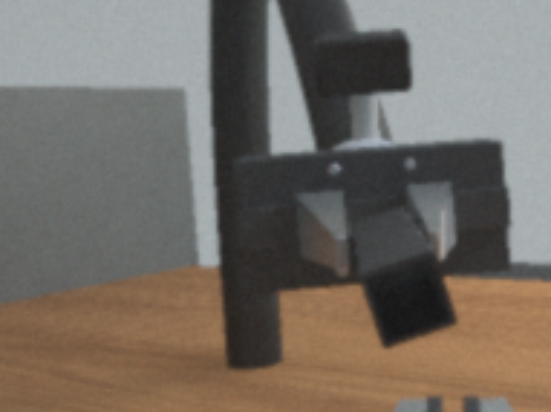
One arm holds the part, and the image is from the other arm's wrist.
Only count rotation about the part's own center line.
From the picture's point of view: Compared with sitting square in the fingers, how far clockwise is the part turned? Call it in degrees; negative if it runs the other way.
-14
